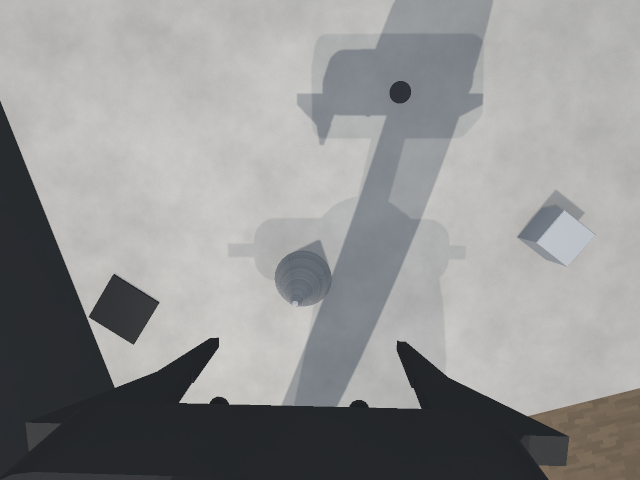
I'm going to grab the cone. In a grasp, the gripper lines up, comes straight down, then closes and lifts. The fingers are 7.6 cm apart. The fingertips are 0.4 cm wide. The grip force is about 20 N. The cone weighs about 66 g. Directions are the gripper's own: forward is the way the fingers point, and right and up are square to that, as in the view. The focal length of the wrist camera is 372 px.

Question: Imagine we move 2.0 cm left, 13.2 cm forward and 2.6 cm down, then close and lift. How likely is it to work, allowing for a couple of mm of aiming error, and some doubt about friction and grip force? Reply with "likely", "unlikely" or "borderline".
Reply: borderline

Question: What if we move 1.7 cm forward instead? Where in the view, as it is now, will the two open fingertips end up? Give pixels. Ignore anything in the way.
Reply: (229, 327) and (390, 330)

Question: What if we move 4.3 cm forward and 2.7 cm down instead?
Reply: (244, 355) and (381, 358)

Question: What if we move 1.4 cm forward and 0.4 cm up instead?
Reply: (227, 321) and (391, 324)
